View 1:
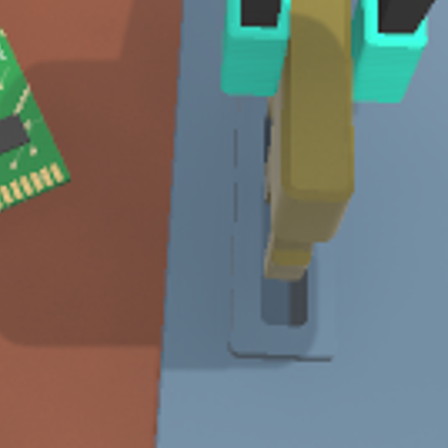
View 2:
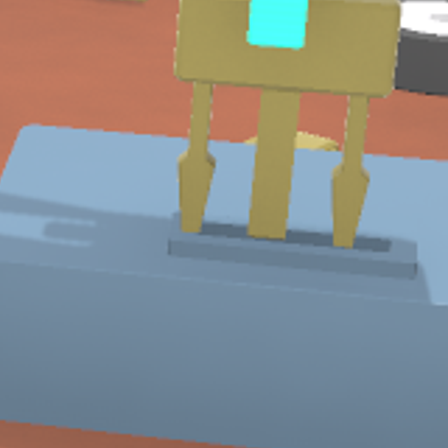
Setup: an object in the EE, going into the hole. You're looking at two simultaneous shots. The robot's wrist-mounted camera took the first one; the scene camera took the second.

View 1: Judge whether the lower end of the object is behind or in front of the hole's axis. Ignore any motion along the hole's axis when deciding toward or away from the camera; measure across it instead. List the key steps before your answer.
View 1: lower end at [283, 186], hole at [285, 214]
View 2: lower end at [266, 234], hole at [292, 236]
Let g be the gap along the axis, d the offset away from view 1's camera, and s the offset to the right in view 1
s ≈ -1.4 mm
In view 1 it looks 4.1 mm out along the axis: 0.35 g + 0.94 d + 0.01 s = 4.1
In view 2 it looks 0.0 mm out along the axis: 0.94 g + 0.08 d + 0.33 s = 0.0
Solving: g = 0.1 mm, d = 4.3 mm
Final answer: Behind
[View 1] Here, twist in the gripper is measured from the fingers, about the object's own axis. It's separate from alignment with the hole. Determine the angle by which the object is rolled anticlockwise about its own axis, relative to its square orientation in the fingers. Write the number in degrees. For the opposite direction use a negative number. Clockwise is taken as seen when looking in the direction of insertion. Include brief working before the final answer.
Across its lower end, its midline runs from [265, 185] to [301, 187]
Square in the fingers, that would run from [265, 185] to [301, 187]
So it's rolled about 0°
Final answer: 0
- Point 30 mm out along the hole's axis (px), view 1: [307, 137]
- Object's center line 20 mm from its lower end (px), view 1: [297, 135]
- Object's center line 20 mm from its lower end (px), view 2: [277, 127]
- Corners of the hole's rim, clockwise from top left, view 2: [195, 221], [391, 239], [392, 253], [193, 234]
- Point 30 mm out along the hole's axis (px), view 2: [309, 75]
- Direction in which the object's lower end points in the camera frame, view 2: [-0.03, 0.93, 0.36]
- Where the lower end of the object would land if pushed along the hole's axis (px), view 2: [266, 235]
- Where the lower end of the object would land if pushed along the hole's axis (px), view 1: [283, 186]
